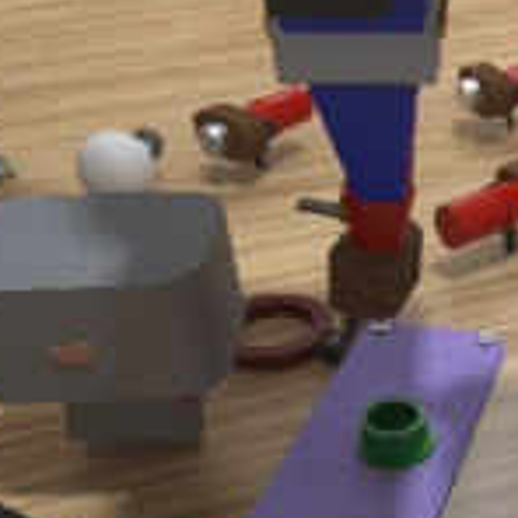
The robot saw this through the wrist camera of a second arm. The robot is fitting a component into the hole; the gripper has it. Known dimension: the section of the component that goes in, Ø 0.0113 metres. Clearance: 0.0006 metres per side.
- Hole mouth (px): (392, 415)
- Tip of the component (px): (374, 311)
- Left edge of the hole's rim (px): (367, 418)
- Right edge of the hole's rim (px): (417, 413)
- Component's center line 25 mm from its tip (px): (377, 208)
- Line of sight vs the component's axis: 61°
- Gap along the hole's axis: 27.9 mm
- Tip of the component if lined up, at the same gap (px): (382, 317)
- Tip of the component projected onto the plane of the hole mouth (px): (384, 409)
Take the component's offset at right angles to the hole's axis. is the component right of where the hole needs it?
no
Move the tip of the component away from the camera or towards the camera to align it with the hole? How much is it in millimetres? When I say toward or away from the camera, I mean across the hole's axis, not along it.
Towards, 2.8 mm
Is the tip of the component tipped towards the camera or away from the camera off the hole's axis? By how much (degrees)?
Towards, 1°
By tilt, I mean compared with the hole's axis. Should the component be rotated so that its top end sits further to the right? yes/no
no
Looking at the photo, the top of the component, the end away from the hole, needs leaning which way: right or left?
left
